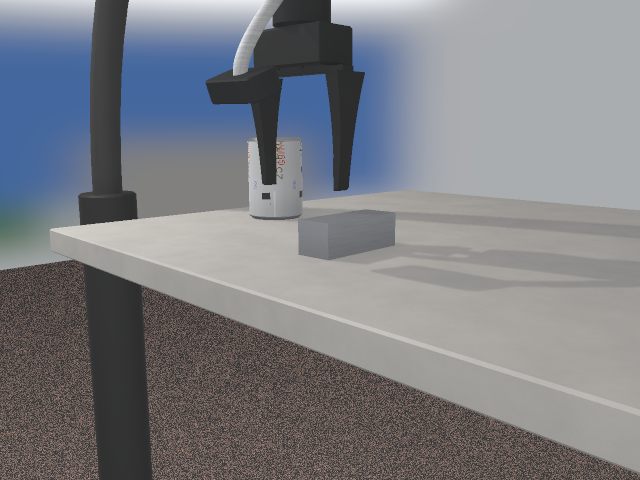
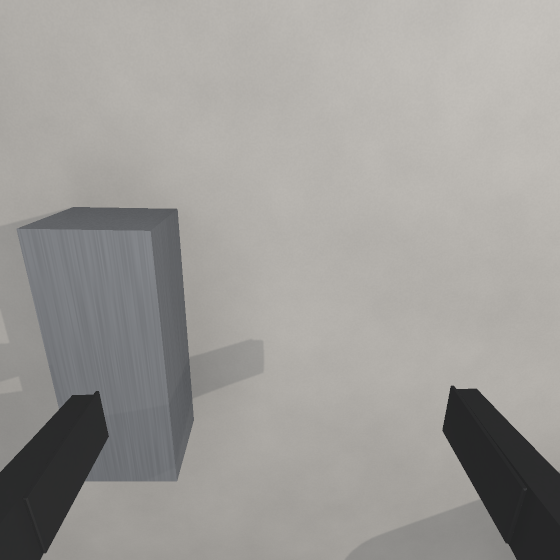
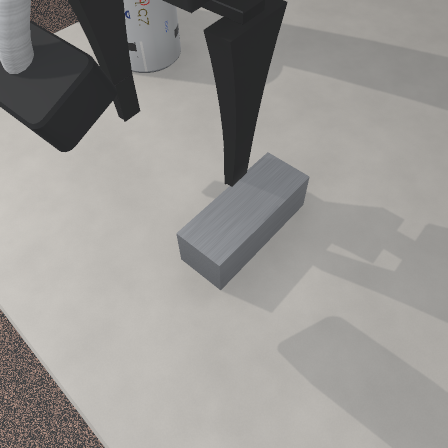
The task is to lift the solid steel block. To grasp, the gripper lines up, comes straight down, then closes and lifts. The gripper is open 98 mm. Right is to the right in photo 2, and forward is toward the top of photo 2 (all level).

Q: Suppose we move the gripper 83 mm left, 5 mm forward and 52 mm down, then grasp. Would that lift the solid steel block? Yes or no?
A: Yes
